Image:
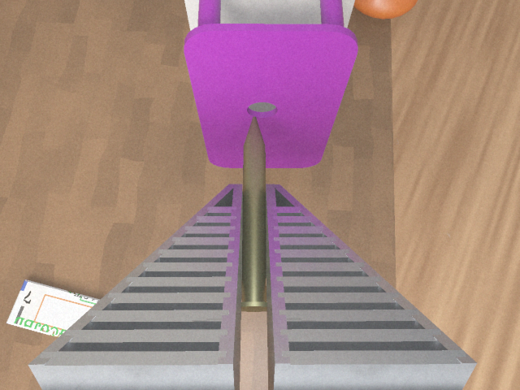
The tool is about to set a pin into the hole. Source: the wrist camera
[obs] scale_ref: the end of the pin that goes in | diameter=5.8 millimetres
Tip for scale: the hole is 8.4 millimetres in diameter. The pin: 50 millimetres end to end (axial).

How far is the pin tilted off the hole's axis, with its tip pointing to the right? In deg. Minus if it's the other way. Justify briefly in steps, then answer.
Tip at (254, 117)
50 mm back along its center line: (253, 307)
If it were straight, that would be at (254, 307)
The difference has a component of 0.2 px to the left
At about 4.28 px/mm, that's 0.2 / 4.28 = 0.0 mm
Its back end leans asin(0.0 / 50) = 0° that way
So: 0
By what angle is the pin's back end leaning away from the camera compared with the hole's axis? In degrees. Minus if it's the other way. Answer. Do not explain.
0
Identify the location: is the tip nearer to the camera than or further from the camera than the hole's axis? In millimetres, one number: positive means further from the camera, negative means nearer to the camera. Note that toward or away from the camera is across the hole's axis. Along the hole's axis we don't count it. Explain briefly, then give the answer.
Tip at (254, 117), hole at (262, 110)
Gap along the axis ≈ 2.8 mm
Pushed straight in, it lands at (254, 108)
Its miss has a component of 2.0 px nearer to the camera
Scale that way ≈ 1.86 px/mm
Offset = 2.0 / 1.86 = 1.1 mm
So: -1.1
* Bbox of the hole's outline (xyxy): [247, 102, 277, 117]
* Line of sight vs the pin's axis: 61°
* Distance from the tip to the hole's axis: 2.4 mm
